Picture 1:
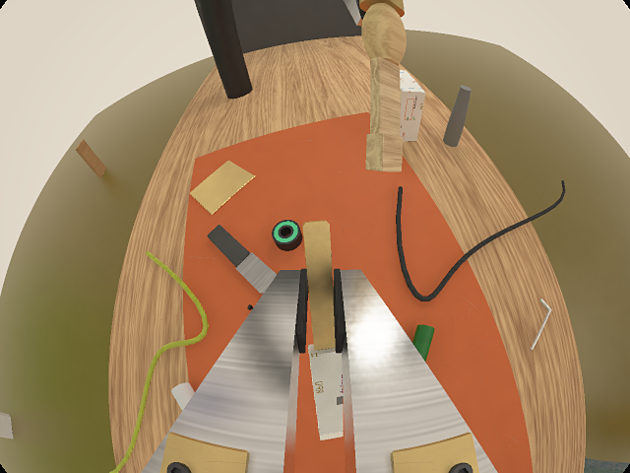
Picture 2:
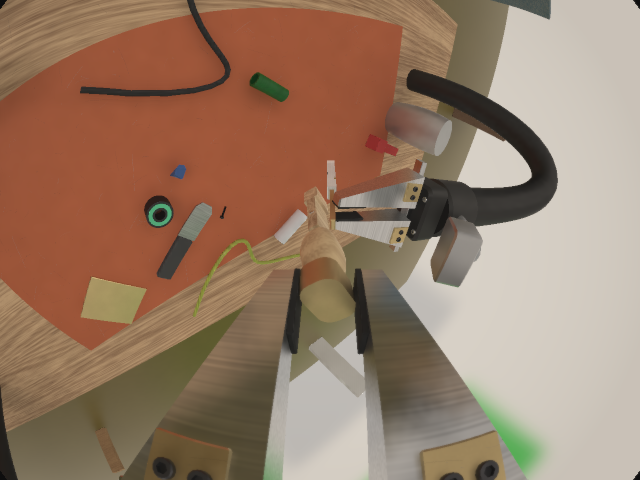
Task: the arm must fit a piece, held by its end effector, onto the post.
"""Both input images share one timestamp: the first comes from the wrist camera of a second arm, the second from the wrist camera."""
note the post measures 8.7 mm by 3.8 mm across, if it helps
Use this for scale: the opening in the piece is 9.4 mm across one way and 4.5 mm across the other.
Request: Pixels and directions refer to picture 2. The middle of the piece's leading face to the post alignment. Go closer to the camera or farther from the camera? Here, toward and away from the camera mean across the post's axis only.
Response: farther
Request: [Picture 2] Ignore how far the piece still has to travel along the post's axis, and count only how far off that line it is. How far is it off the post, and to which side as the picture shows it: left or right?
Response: 12 mm to the left
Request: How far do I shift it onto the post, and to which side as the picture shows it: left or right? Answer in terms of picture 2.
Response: 12 mm to the right
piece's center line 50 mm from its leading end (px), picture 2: x=321, y=243
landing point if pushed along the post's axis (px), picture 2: x=316, y=187
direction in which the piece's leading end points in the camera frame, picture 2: [-0.07, -0.53, 0.84]
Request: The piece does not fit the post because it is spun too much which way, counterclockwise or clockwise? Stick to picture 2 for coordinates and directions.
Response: counterclockwise
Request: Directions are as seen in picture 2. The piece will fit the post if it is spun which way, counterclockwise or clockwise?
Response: clockwise
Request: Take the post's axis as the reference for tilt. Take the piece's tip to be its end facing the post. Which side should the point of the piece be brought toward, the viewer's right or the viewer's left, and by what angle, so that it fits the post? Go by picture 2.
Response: The viewer's right, 5°
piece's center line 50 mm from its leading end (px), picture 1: x=385, y=53
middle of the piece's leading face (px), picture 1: x=383, y=170
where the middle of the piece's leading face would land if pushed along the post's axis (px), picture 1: x=385, y=209
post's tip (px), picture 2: x=332, y=225
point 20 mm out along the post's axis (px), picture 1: x=310, y=160
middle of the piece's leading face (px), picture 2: x=315, y=198
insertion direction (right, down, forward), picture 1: [0.07, 0.97, 0.24]
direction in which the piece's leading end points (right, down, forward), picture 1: [-0.01, 0.95, 0.32]
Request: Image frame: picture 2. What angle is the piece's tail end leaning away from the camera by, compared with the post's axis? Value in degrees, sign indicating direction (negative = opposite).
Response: -4
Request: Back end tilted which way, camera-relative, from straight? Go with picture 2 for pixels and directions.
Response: Toward the camera.
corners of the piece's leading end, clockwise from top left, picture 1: x=364, y=169, x=385, y=170, x=401, y=172, x=382, y=171
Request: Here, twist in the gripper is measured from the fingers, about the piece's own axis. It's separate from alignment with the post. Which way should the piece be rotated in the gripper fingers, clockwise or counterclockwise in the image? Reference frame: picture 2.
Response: Clockwise
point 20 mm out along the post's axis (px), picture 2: x=333, y=242
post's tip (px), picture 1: x=315, y=221
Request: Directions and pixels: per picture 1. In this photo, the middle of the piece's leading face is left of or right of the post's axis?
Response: right
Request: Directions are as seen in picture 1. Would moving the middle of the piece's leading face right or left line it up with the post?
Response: left
